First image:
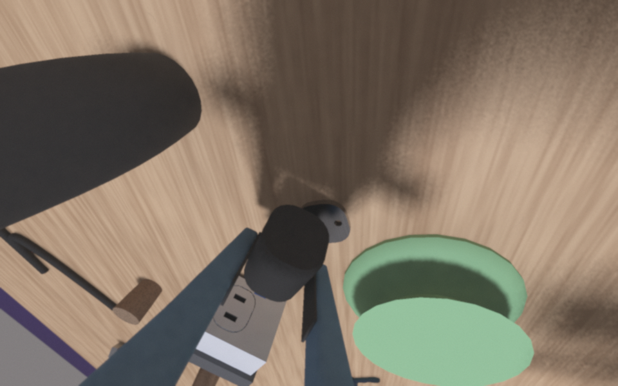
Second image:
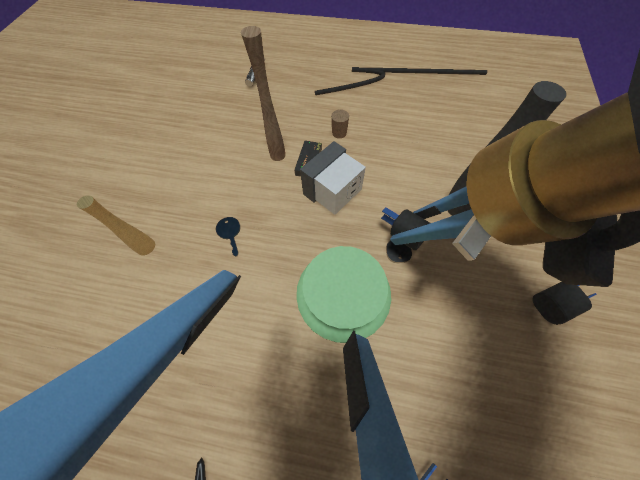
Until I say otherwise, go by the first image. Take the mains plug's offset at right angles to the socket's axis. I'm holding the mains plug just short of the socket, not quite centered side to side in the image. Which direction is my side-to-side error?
Rightward.

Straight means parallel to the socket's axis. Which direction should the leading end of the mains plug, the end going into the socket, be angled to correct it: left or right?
left

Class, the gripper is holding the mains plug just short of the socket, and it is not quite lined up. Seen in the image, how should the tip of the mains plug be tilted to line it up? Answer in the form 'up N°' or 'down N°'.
down 5°

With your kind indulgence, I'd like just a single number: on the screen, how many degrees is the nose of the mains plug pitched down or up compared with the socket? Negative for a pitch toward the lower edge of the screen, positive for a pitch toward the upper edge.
+5°

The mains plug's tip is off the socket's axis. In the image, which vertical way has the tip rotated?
Up

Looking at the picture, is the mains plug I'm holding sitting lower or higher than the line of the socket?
lower

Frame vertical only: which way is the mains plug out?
Toward the bottom

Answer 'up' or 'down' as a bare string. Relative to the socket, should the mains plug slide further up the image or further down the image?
up
